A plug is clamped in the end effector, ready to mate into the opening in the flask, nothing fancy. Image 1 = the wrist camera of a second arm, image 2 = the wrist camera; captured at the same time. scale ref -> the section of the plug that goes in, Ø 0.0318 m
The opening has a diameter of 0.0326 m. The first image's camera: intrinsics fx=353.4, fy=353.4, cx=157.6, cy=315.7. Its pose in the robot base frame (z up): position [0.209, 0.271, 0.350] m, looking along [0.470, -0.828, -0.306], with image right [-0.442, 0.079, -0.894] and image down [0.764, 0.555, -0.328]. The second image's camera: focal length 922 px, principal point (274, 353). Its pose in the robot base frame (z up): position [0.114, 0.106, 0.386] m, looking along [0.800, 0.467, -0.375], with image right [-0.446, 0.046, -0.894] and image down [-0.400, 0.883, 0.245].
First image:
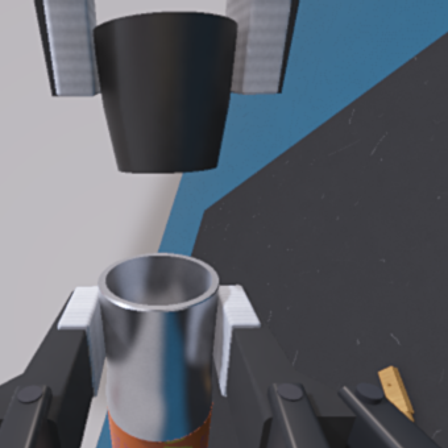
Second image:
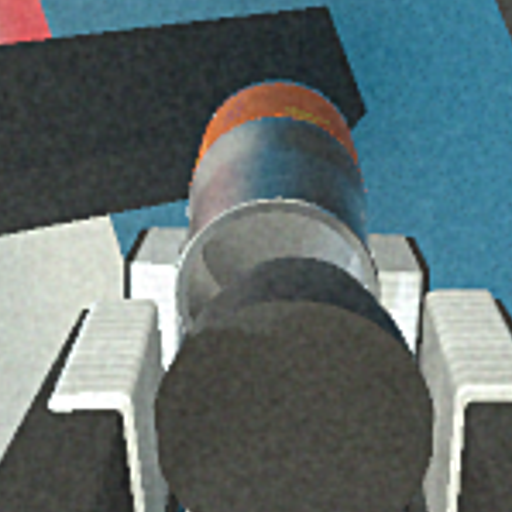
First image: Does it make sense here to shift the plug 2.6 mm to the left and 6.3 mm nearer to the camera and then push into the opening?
No. Tilt the plug's rear end 6° nearer to the camera, pivoting on its leading end. Then make that move, and push it straight in.
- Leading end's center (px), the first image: (167, 168)
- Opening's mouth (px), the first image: (158, 277)
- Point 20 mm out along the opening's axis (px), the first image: (158, 212)
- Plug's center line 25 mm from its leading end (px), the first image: (164, 55)
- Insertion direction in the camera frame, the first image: [0.01, 0.83, 0.56]
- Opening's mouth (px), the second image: (276, 298)
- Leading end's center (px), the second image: (295, 344)
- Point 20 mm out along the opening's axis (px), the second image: (276, 349)
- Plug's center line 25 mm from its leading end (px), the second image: (293, 418)
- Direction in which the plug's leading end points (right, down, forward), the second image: [0.03, -0.38, 0.93]
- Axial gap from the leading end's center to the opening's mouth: 30.1 mm
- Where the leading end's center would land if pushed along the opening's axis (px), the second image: (292, 266)
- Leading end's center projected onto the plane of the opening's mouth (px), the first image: (166, 268)
